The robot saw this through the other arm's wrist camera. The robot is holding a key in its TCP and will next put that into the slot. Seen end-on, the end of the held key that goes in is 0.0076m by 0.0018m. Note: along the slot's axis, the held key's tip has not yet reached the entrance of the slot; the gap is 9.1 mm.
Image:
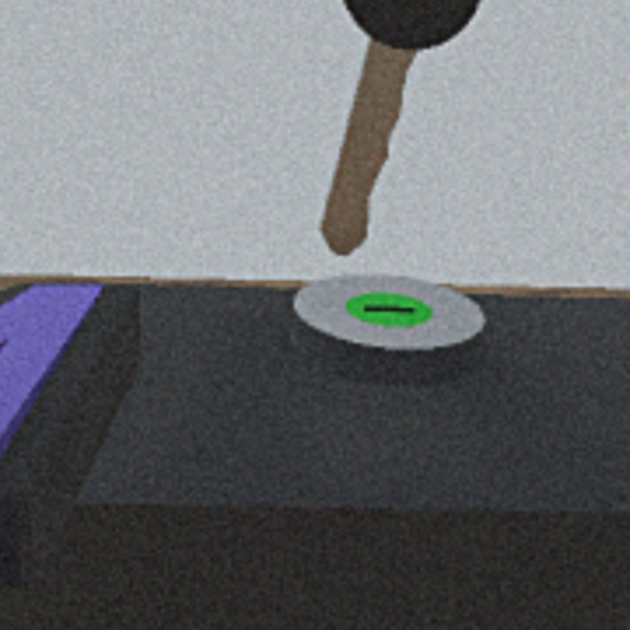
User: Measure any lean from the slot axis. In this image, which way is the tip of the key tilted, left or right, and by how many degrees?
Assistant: Left, 9.4 degrees
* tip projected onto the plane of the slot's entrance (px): (333, 308)
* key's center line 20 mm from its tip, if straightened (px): (350, 127)
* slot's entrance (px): (389, 309)
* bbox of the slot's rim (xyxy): [362, 306, 415, 313]
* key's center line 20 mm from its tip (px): (372, 128)
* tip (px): (338, 253)
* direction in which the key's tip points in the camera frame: [-0.24, 0.92, 0.29]
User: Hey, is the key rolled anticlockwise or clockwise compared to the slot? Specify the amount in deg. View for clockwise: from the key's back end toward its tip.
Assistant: Hard to tell from this view: probably between 12.0 degrees clockwise and 21.0 degrees anticlockwise. I'd look again from closer, or from another side.
